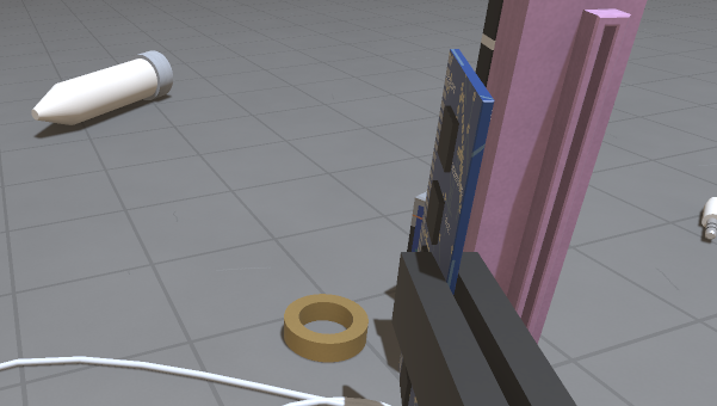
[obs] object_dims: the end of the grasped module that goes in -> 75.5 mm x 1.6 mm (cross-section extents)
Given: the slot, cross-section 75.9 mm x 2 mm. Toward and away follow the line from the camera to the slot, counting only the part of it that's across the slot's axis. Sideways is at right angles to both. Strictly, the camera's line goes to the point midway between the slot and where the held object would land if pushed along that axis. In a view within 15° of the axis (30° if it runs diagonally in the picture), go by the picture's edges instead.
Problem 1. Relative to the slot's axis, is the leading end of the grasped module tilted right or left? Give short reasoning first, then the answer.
Leading end at [423, 232]
10 mm back along its center line: [429, 256]
If it were straight, that would be at [434, 256]
The difference has a component of 4.6 px left
At about 5.15 px/mm, that's 4.6 / 5.15 = 0.9 mm
Its tail end leans asin(0.9 / 10) = 5° that way, so its leading end points right
=> Right
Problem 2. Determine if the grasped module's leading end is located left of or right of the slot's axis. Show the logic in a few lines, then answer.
Leading end at [423, 232], slot at [555, 219]
Gap along the axis ≈ 0.2 mm
Pushed straight in, it lands at [423, 232]
Its miss has a component of 116.6 px left
Scale that way ≈ 5.06 px/mm
Offset = 116.6 / 5.06 = 23.0 mm
=> Left
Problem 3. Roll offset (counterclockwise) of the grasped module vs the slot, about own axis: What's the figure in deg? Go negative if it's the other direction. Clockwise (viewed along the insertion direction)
0
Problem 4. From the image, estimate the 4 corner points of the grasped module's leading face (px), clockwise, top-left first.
[448, 58], [457, 58], [406, 361], [399, 360]
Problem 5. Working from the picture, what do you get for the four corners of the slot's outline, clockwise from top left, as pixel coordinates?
[604, 34], [615, 33], [519, 353], [511, 353]
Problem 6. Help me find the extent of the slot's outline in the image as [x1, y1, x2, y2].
[511, 33, 615, 353]
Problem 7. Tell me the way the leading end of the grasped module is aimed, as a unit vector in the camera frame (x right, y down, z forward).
[0.16, -0.55, 0.82]
